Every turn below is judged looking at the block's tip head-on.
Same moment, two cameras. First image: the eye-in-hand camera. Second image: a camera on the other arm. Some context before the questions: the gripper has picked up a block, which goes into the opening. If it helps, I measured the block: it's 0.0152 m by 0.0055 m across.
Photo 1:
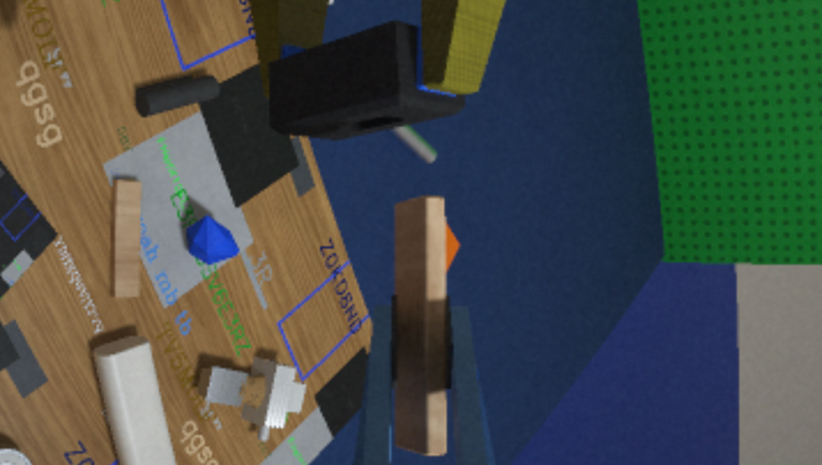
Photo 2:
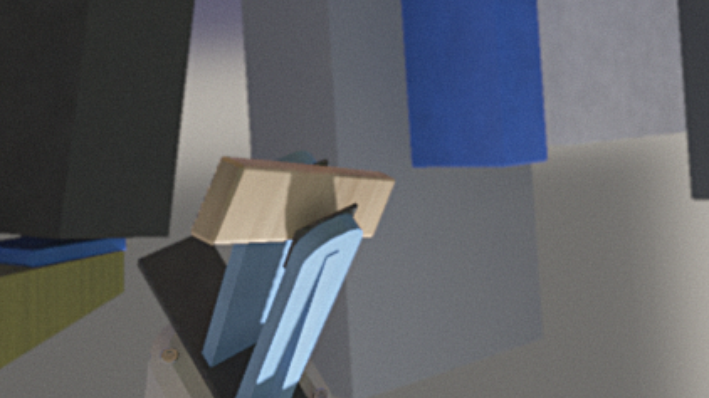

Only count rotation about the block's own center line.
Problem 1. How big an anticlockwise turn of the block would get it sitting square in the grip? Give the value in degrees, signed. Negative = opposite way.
-29
